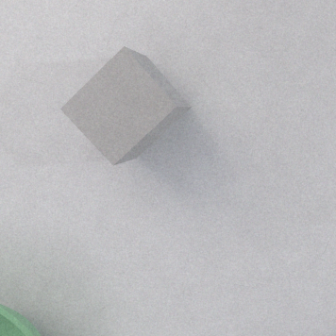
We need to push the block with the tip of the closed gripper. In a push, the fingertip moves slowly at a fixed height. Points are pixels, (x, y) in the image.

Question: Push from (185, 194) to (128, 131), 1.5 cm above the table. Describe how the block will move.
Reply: It slides, and turns clockwise by about 40° (seen from above).
